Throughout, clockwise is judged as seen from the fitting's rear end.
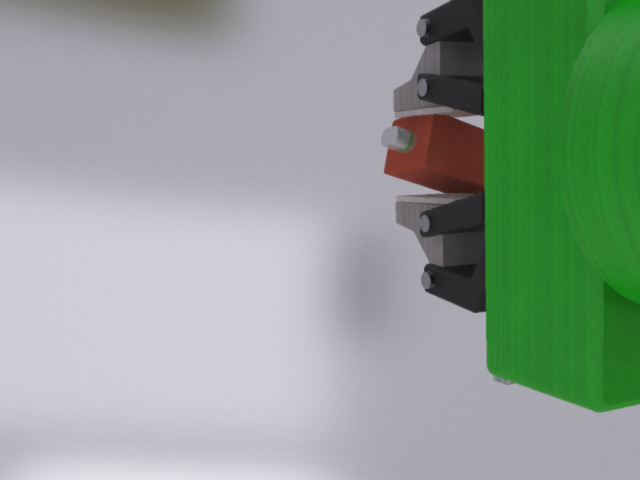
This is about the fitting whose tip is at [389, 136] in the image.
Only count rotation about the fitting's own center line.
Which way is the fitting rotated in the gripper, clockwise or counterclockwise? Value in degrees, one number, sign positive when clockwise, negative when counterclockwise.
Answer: 6
